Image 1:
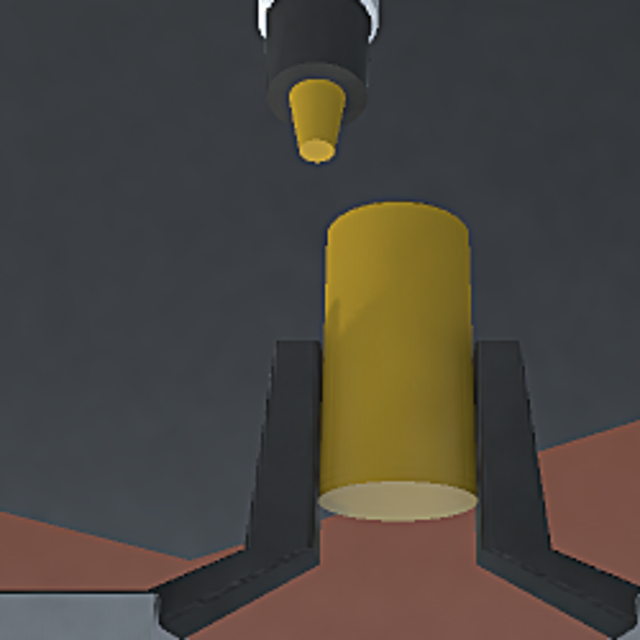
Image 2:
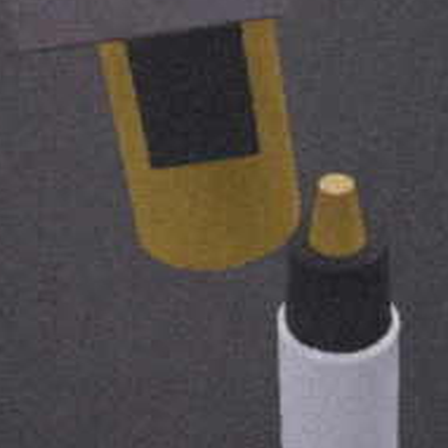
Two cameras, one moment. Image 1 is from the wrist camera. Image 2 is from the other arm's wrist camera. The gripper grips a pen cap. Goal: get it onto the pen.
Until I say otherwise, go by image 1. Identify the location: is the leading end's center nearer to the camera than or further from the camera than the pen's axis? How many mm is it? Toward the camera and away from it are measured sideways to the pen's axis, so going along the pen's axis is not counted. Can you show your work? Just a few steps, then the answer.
Image 1: leading end at [398, 236], pen at [316, 151]
Image 2: leading end at [219, 221], pen at [336, 183]
Let g be the gap along the axis, d the offset away from image 1's camera, and s the offset to the right in image 1
s ≈ 8.7 mm
In image 1 it looks 9.5 mm out along the axis: 0.77 g + 0.63 d - 0.03 s = 9.5
In image 2 it looks -11.7 mm across the axis (right is positive): -1.0 d + 0.09 s = -11.7
Solving: g = 2.5 mm, d = 12.5 mm
So: Further, 12.5 mm

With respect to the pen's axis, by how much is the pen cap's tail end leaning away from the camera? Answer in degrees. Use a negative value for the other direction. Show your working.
If it were straight, the pen cap would be seen about 56° from end-on
It's seen about 61° from end-on
Its tail end leans 61 - 56 = 5° further from the camera, so its leading end points nearer to the camera
So: 5

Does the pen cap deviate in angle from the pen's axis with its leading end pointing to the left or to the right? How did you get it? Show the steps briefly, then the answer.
Leading end at [398, 236]
30 mm back along its center line: [398, 492]
If it were straight, that would be at [407, 483]
The difference has a component of 8.9 px to the left
At about 9.83 px/mm, that's 8.9 / 9.83 = 0.9 mm
Its tail end leans asin(0.9 / 30) = 2° that way, so its leading end points to the right
So: Right

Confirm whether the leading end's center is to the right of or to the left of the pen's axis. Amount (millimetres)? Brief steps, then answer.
Leading end at [398, 236], pen at [316, 151]
Gap along the axis ≈ 2.4 mm
Pushed straight on, it lands at [397, 219]
Its miss has a component of 79.1 px to the right
Scale that way ≈ 9.04 px/mm
Offset = 79.1 / 9.04 = 8.8 mm
So: Right, 8.8 mm
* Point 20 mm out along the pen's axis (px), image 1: [315, 316]
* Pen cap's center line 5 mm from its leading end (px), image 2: [212, 179]
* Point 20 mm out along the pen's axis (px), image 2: [335, 18]
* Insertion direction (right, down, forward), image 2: [0.06, 0.87, 0.48]
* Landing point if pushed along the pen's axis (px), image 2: [220, 240]
